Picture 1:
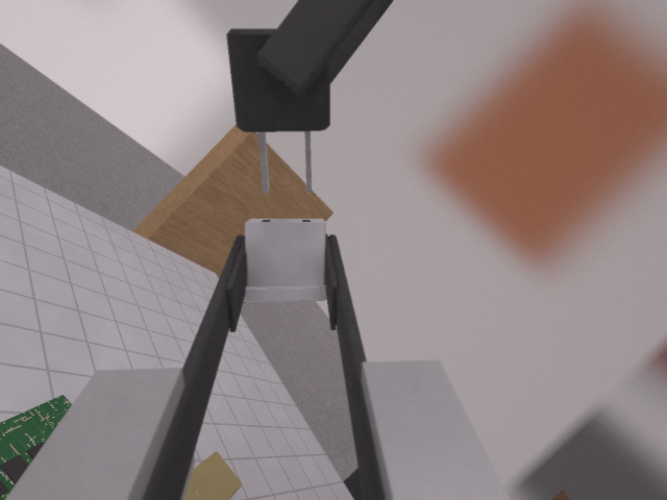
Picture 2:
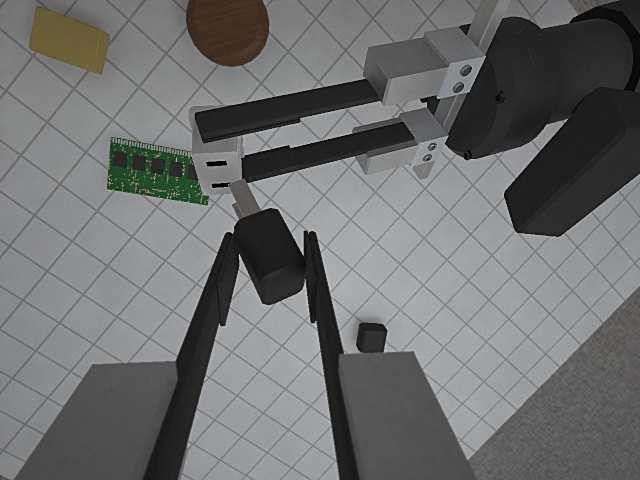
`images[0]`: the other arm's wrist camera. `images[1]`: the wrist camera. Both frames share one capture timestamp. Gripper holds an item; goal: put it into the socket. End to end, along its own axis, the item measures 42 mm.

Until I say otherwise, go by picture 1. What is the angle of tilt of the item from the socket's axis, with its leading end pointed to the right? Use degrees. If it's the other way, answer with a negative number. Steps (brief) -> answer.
Leading end at (287, 189)
20 mm back along its center line: (284, 120)
If it were straight, that would be at (287, 120)
The difference has a component of 2.9 px to the left
At about 3.54 px/mm, that's 2.9 / 3.54 = 0.8 mm
Its back end leans asin(0.8 / 20) = 2° that way, so its leading end points to the right
Answer: 2
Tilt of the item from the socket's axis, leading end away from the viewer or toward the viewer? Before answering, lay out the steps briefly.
If it were straight, the item would be seen about 89° from end-on
It's seen about 71° from end-on
Its back end leans 89 - 71 = 18° toward the viewer, so its leading end points away from the viewer
Answer: away
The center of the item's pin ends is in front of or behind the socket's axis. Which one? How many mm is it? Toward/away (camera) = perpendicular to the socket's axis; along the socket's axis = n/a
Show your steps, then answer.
Picture 1: leading end at (287, 189), socket at (286, 220)
Picture 2: leading end at (237, 192), socket at (219, 174)
Let g be the gap along the axis, d the offset away from picture 1's camera, and s the offset to the right in picture 1
s ≈ 0.6 mm
In picture 1 it looks 9.3 mm out along the axis: 1.0 g + 0.08 d = 9.3
In picture 2 it looks 6.7 mm across the axis (right is positive): -0.99 d - 0.16 s = 6.7
Solving: g = 9.8 mm, d = -6.9 mm
Answer: in front, 6.9 mm
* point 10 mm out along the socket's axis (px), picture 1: (285, 189)
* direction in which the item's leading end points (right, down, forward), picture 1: [0.00, 0.88, 0.47]
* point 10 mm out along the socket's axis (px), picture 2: (219, 195)
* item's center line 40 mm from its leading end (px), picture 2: (282, 280)
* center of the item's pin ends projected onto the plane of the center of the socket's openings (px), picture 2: (236, 172)
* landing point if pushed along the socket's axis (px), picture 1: (288, 222)
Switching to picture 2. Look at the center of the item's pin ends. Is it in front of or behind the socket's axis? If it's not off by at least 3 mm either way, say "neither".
neither
